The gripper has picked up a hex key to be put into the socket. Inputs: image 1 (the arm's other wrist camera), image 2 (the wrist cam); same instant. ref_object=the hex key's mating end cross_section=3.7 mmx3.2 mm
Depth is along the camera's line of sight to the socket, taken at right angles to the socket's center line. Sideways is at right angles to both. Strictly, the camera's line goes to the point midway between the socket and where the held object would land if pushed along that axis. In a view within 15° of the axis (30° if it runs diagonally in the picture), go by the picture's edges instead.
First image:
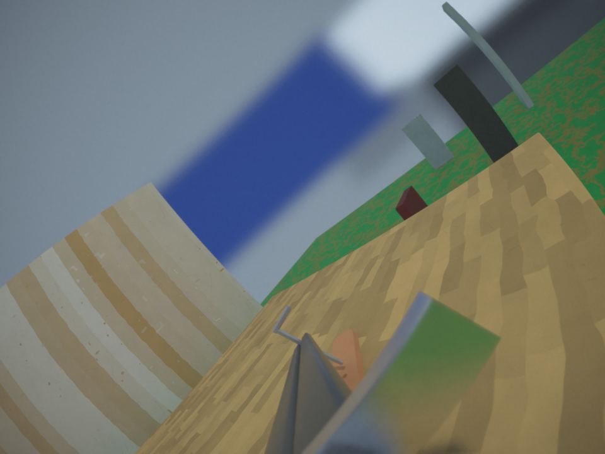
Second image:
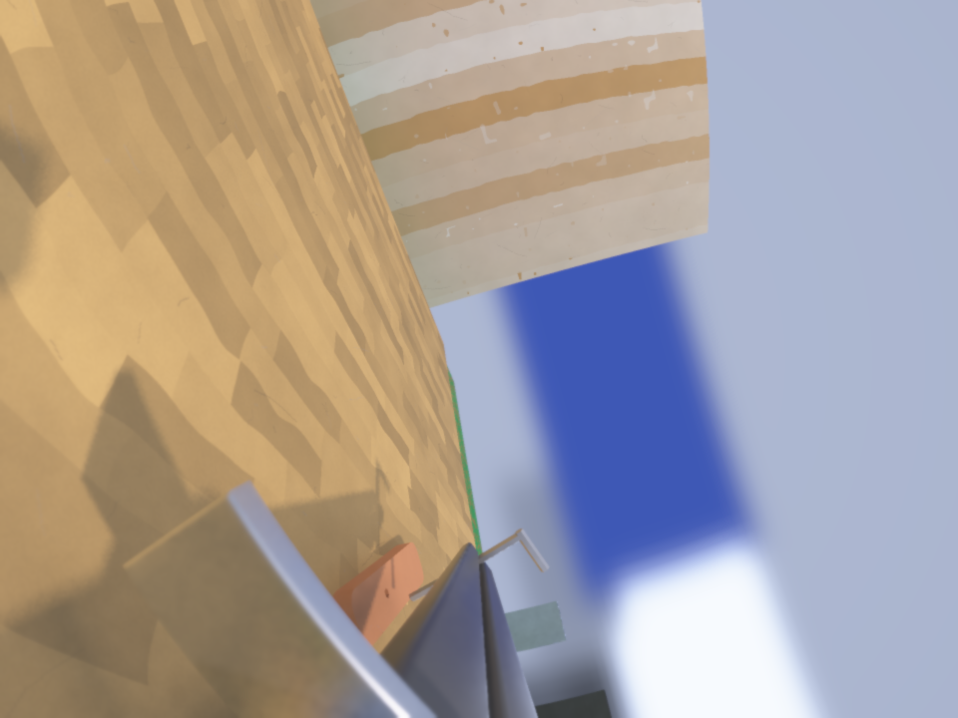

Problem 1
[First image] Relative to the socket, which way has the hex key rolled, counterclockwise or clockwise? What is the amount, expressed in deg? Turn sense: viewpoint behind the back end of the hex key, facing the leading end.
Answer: Can't tell exactly from this view: probably between 1° counterclockwise and 38° counterclockwise. A closer look or another angle would help.
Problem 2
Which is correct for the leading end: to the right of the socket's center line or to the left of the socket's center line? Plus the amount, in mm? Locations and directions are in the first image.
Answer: 5.6 mm right
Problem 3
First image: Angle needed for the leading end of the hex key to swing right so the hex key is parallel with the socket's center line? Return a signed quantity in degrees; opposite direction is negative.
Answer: -16
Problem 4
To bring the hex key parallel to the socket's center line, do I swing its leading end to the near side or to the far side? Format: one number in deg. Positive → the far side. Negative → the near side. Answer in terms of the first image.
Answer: 8
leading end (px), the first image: (342, 363)
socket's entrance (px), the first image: (344, 376)
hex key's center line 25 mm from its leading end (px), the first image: (309, 347)
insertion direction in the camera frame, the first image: [0.68, 0.73, 0.06]
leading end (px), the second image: (410, 598)
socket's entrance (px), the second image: (386, 593)
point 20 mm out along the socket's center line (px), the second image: (436, 584)
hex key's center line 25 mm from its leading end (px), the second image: (464, 568)
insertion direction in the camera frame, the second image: [-0.96, 0.27, 0.06]
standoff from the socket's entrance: 7.7 mm
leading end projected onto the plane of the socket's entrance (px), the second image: (392, 601)
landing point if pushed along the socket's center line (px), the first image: (349, 369)
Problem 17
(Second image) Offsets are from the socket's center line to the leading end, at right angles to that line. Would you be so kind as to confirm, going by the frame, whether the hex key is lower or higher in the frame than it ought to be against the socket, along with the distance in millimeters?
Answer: Lower, 3.5 mm
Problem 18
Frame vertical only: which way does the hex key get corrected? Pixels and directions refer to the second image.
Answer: Toward the top
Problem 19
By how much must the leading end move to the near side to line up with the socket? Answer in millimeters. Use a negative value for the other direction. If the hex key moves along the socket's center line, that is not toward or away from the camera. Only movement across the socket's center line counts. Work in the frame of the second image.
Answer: 4.4
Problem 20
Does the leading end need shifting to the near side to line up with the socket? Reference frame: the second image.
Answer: yes
